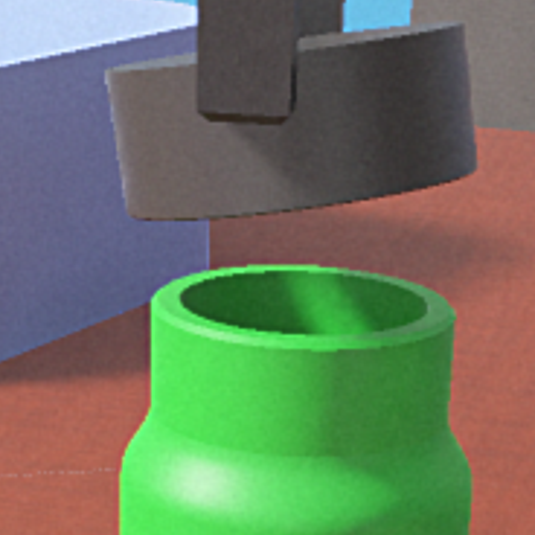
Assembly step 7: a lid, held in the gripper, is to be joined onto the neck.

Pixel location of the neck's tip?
(303, 301)

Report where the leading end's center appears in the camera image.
(302, 191)

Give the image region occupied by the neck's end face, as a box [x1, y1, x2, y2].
[157, 265, 449, 341]

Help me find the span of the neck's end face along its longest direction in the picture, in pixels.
292 px

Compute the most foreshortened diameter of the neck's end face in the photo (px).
75 px

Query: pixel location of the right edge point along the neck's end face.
(449, 307)

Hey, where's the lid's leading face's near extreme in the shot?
(297, 210)

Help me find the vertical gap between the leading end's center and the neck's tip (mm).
14.8 mm

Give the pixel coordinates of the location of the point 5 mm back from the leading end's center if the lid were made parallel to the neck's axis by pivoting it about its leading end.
(303, 149)

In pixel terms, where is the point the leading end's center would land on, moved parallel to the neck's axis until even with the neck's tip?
(297, 311)

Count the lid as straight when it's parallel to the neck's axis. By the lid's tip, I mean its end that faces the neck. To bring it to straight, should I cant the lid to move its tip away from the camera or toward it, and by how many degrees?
Tip away from the camera, 6°

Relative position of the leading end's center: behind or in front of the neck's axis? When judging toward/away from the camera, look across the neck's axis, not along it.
in front

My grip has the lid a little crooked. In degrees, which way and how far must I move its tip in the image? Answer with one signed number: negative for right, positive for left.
9°
